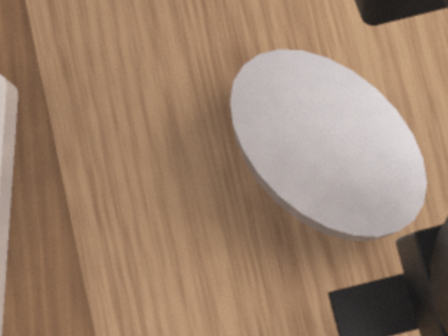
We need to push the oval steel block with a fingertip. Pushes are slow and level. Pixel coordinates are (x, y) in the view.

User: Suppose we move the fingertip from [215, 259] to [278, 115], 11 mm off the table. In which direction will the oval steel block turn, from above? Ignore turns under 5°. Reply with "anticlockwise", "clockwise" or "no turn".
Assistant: clockwise
